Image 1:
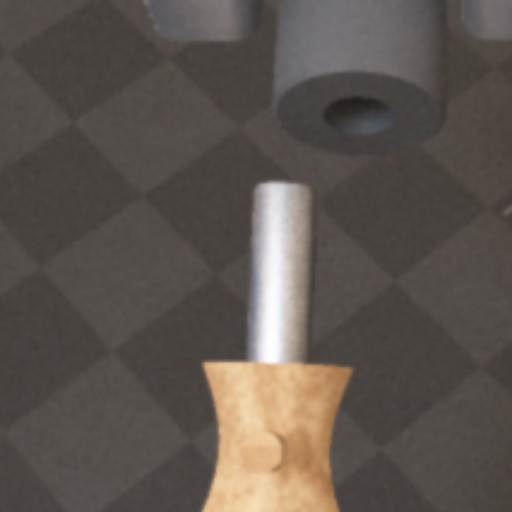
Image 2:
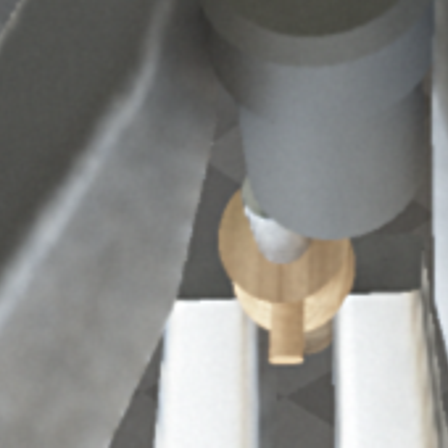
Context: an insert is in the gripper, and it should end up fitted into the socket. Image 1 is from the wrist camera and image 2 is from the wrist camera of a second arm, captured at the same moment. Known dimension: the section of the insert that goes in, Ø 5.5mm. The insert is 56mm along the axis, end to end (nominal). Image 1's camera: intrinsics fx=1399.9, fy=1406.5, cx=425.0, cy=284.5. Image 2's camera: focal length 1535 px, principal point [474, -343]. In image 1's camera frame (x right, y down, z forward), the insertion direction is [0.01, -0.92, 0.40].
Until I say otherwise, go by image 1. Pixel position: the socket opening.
[359, 116]
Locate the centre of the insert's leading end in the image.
[286, 188]
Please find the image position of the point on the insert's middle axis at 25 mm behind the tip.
[273, 484]
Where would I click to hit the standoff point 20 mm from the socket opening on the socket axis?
[351, 332]
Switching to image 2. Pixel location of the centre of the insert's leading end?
[272, 189]
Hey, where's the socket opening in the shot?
[337, 161]
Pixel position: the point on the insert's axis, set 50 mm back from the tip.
[306, 311]
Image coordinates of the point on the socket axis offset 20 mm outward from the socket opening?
[348, 287]
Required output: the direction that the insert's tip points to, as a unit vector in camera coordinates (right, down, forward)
[0.03, -0.57, -0.82]
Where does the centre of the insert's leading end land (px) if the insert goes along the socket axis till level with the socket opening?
[266, 147]
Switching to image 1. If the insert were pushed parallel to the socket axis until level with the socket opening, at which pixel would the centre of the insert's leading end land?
[290, 123]
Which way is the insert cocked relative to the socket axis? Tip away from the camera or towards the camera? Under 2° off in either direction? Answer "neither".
towards
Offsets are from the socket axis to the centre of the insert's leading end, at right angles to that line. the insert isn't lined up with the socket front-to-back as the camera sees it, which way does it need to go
forward, toward the camera
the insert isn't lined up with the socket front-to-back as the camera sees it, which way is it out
back, away from the camera
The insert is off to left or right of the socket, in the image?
Left
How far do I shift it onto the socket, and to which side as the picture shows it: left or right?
5.9 mm to the right
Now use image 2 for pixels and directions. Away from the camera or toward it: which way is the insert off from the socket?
away
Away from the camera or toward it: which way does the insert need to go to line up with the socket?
toward
